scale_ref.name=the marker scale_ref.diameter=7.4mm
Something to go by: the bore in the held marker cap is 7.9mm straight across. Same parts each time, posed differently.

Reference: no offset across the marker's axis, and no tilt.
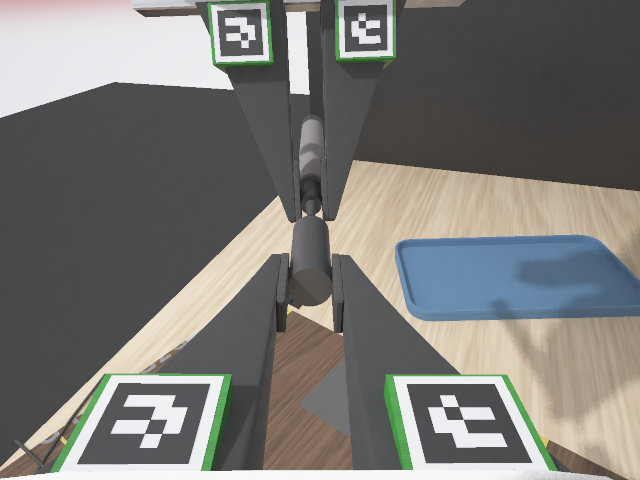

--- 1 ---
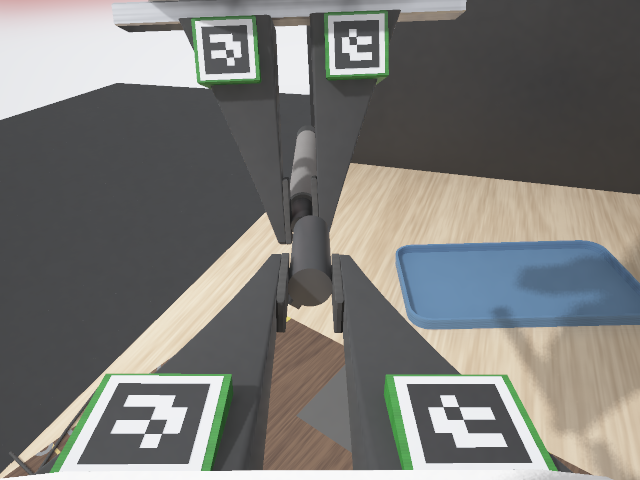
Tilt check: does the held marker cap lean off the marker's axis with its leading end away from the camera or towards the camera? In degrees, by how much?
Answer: 0 degrees
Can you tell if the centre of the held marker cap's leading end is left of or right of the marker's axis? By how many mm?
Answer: Right, 2.9 mm
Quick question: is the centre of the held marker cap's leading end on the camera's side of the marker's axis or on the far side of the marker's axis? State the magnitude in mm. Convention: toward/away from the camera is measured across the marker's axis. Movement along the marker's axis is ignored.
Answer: Camera's side, 3.9 mm
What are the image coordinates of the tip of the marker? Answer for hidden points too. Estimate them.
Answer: (300, 241)
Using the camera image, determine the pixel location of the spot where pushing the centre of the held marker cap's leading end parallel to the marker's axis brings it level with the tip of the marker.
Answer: (311, 229)

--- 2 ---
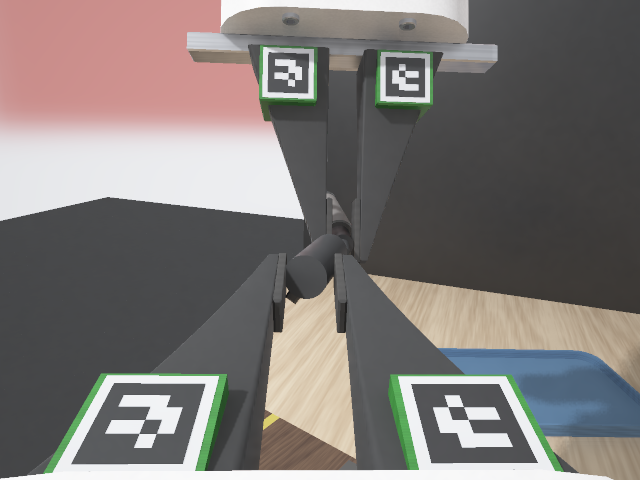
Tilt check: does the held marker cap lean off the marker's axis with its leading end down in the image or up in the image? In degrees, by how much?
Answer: Down, 1 degree
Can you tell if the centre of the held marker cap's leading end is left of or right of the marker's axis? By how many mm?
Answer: Left, 4.6 mm
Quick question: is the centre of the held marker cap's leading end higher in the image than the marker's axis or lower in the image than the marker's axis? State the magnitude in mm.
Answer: Higher, 0.7 mm
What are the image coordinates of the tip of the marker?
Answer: (345, 252)
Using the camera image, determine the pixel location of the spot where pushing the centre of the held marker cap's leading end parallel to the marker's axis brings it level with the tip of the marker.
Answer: (329, 250)

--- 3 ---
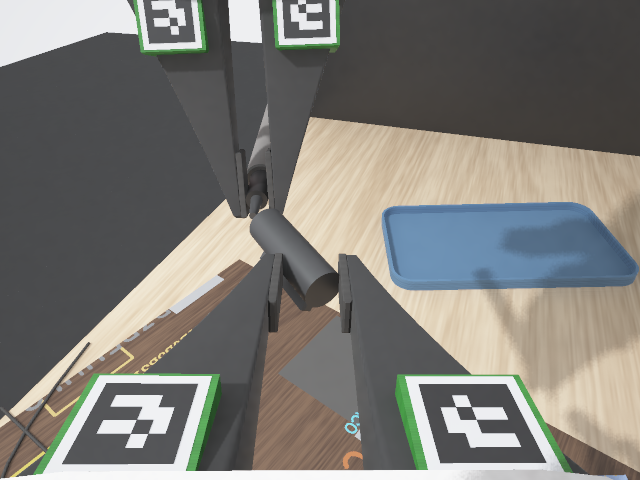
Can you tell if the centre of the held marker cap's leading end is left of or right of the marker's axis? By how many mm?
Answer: Right, 3.9 mm
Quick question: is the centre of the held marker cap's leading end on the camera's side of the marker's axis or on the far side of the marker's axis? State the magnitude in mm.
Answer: Camera's side, 2.8 mm
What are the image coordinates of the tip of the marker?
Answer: (253, 216)
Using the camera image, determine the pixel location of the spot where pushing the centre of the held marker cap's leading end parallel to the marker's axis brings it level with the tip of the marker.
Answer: (268, 210)

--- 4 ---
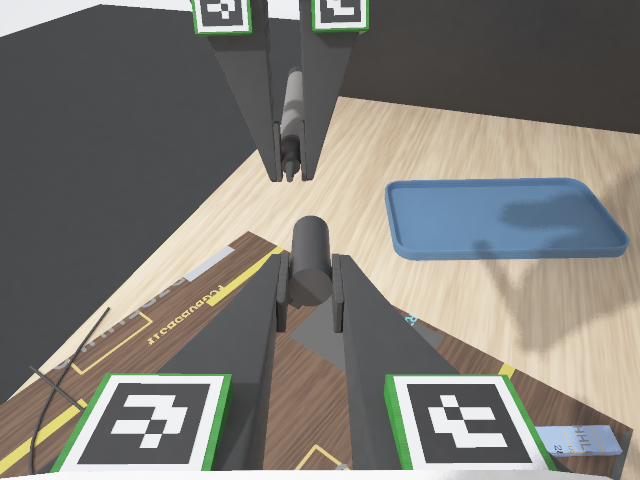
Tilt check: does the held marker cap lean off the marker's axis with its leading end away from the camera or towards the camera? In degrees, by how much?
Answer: Away, 8 degrees
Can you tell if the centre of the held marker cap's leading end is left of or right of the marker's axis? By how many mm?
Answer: Right, 7.1 mm
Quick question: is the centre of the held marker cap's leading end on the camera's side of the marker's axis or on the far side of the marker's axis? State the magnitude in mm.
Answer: Far side, 1.3 mm
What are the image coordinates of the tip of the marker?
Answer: (289, 179)
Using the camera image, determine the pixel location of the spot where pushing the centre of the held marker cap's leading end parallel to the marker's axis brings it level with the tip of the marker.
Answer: (311, 184)

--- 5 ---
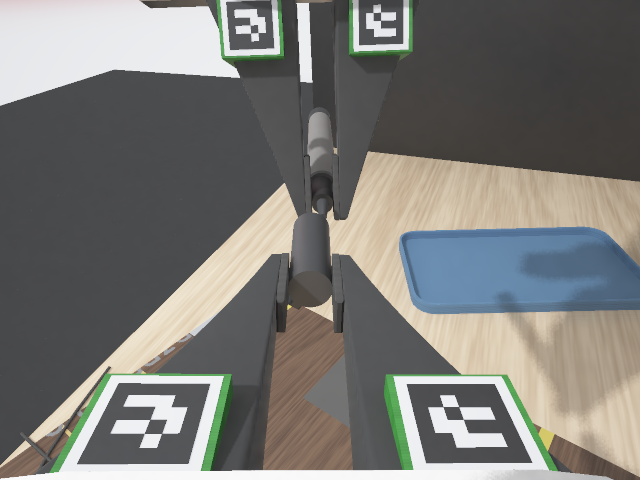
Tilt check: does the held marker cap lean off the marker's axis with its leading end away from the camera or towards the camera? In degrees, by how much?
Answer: Towards, 2 degrees
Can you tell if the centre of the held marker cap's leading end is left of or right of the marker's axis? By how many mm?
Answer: Left, 3.3 mm
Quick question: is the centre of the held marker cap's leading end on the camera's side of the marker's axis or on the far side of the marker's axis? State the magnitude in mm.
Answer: Far side, 0.6 mm
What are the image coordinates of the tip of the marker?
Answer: (322, 217)
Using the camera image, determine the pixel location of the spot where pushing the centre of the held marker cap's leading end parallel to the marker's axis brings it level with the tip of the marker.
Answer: (311, 219)
